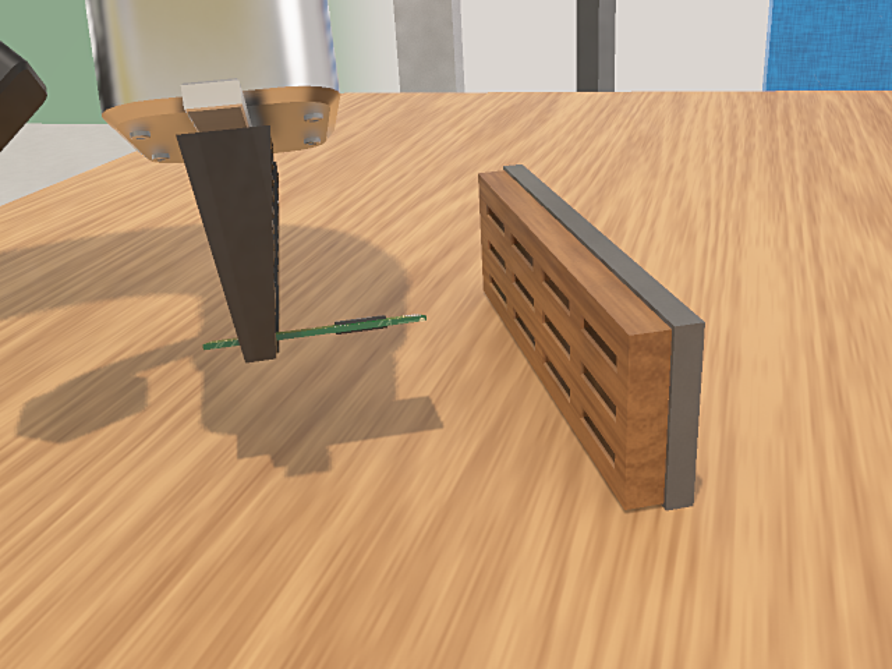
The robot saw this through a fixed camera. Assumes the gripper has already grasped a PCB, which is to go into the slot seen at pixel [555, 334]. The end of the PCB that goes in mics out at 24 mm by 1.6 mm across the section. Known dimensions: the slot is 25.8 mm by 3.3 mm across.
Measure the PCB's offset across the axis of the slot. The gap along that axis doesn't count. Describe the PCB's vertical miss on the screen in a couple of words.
Too far up
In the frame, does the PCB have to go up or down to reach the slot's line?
It has to go down in the frame.
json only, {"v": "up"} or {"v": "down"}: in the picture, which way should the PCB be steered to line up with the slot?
{"v": "down"}
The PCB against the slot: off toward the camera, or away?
toward the camera
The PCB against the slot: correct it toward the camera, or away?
away
